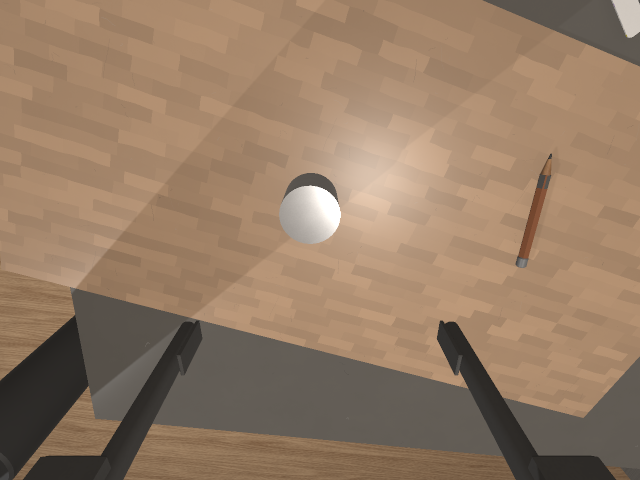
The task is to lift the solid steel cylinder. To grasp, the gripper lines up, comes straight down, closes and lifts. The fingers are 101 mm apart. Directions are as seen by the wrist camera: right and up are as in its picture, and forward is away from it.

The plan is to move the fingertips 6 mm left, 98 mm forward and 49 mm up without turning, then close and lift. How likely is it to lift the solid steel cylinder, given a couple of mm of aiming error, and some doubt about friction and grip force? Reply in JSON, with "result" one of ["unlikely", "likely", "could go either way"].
{"result": "could go either way"}
